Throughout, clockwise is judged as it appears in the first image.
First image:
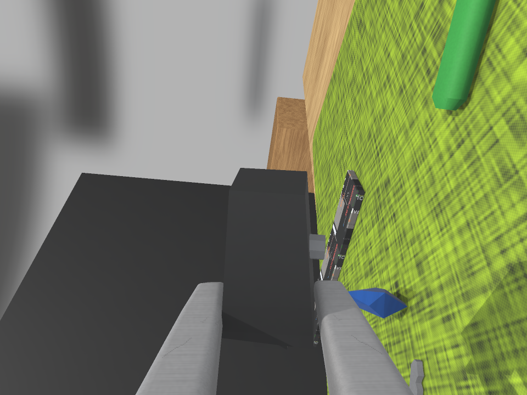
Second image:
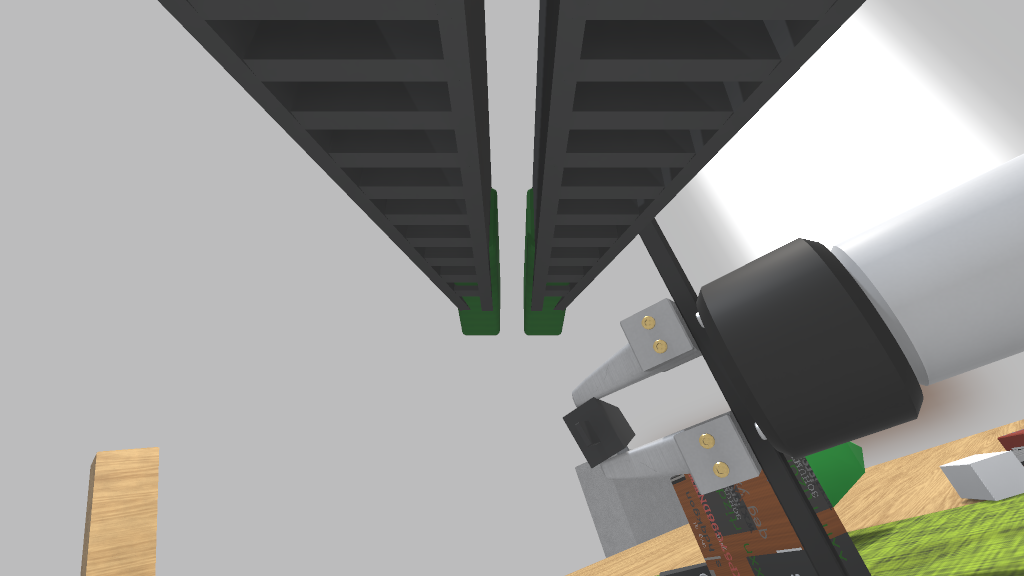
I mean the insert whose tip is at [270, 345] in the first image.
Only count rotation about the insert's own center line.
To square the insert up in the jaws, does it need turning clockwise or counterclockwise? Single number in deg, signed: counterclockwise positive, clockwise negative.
+9
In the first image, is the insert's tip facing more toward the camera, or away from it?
away
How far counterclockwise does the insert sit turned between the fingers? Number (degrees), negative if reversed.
-9
